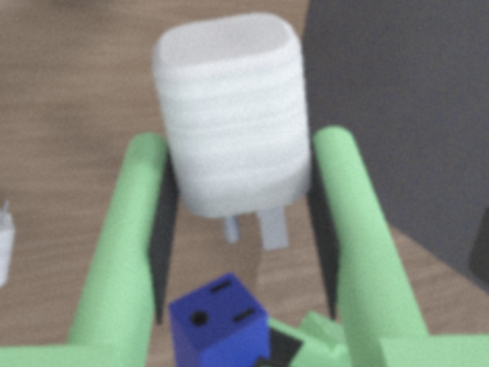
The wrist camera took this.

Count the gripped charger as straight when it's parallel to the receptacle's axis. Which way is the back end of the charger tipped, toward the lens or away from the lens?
Toward the lens
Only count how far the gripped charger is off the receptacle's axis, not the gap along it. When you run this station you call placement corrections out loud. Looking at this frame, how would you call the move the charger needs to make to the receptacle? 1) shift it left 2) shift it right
1
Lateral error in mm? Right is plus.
11.4 mm
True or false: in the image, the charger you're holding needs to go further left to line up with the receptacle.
True
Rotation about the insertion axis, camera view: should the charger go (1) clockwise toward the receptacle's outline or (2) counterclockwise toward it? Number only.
2
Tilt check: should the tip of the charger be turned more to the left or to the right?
left
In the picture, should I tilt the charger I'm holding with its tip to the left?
Yes
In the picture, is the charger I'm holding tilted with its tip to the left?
No
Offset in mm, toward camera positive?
-1.1 mm
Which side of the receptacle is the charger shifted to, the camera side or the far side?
The far side, 1.1 mm.
